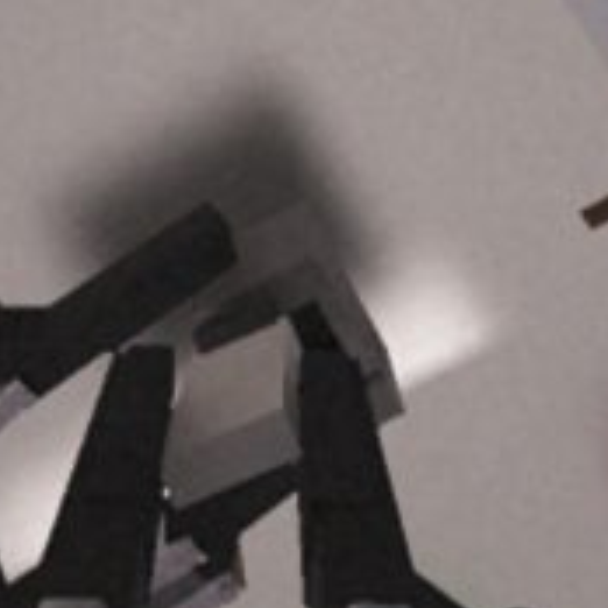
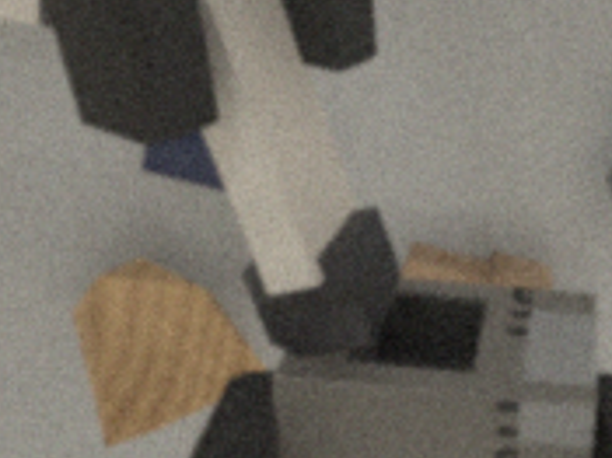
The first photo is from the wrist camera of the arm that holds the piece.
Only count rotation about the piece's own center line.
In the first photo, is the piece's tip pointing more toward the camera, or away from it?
away

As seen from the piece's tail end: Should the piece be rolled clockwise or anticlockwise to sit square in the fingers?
clockwise
